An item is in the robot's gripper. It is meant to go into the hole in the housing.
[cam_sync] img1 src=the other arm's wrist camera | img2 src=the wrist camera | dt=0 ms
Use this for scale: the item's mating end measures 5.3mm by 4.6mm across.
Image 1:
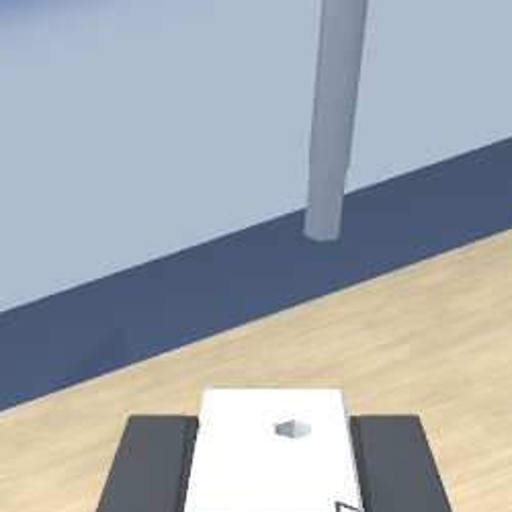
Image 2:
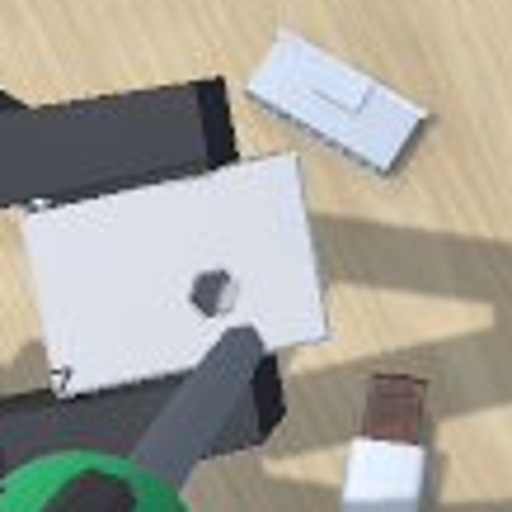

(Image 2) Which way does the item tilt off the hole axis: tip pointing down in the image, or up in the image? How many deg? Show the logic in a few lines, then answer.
Tip at (242, 346)
50 mm back along its center line: (159, 465)
If it were straight, that would be at (258, 411)
The difference has a component of 57.4 px down in the image
At about 11.78 px/mm, that's 57.4 / 11.78 = 4.9 mm
Its tail end leans asin(4.9 / 50) = 6° that way, so its tip points up in the image
Final answer: Up, 6°
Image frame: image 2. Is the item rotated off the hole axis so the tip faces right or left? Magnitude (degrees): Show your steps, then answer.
Tip at (242, 346)
50 mm back along its center line: (159, 465)
If it were straight, that would be at (258, 411)
The difference has a component of 95.5 px left
At about 11.93 px/mm, that's 95.5 / 11.93 = 8.0 mm
Its tail end leans asin(8.0 / 50) = 9° that way, so its tip points right
Final answer: Right, 9°
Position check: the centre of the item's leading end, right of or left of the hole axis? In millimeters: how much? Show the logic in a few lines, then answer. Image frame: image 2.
Tip at (242, 346), hole at (215, 294)
Gap along the axis ≈ 28.8 mm
Pushed straight in, it lands at (236, 320)
Its miss has a component of 21.6 px right
Scale that way ≈ 8.45 px/mm
Offset = 21.6 / 8.45 = 2.6 mm
Final answer: Right, 2.6 mm
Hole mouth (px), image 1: (294, 426)
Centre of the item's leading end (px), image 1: (321, 234)
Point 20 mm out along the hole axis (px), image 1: (295, 300)
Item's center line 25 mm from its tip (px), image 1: (340, 44)
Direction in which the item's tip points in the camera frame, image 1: [-0.06, 0.83, 0.56]
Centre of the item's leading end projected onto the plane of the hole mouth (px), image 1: (317, 420)
